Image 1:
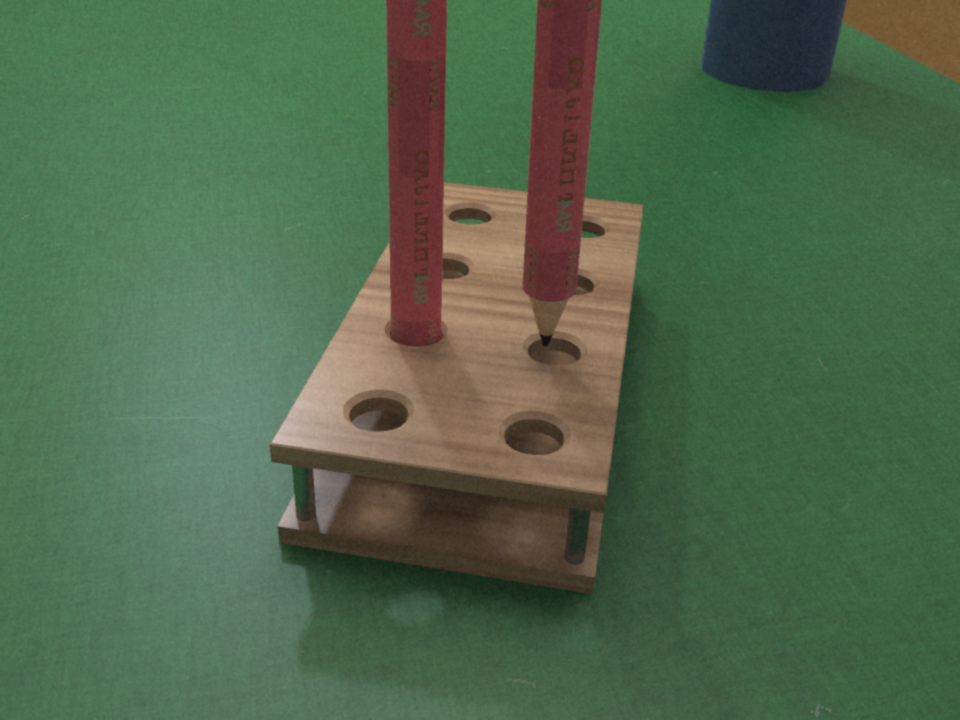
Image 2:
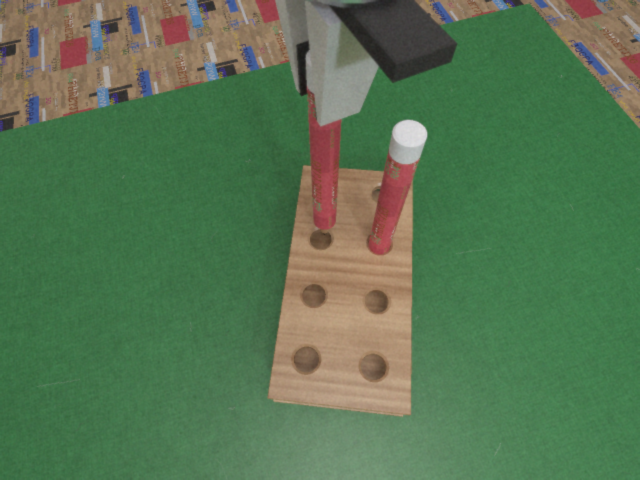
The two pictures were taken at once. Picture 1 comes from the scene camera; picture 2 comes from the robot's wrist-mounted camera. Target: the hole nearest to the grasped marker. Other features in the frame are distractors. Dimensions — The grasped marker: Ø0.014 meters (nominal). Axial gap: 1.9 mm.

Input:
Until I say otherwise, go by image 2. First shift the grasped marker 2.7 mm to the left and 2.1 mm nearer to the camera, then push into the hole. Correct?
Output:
No. Tilt the grasped marker's upper end 2 deg nearer to the camera, pivoting on its lower end. Then make that move, and push it straight in.
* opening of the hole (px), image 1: [554, 347]
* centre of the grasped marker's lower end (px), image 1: [545, 345]
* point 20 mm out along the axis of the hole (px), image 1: [560, 283]
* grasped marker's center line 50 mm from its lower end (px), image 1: [557, 174]
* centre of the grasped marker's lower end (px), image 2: [324, 233]
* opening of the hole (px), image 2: [320, 238]
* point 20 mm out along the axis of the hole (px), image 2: [320, 223]
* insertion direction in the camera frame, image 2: [0.02, 0.43, 0.90]
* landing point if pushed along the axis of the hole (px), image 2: [324, 235]
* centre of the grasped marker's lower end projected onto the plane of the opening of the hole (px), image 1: [544, 351]

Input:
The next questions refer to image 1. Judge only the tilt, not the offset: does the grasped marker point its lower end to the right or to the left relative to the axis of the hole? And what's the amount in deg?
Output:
right, 1 deg
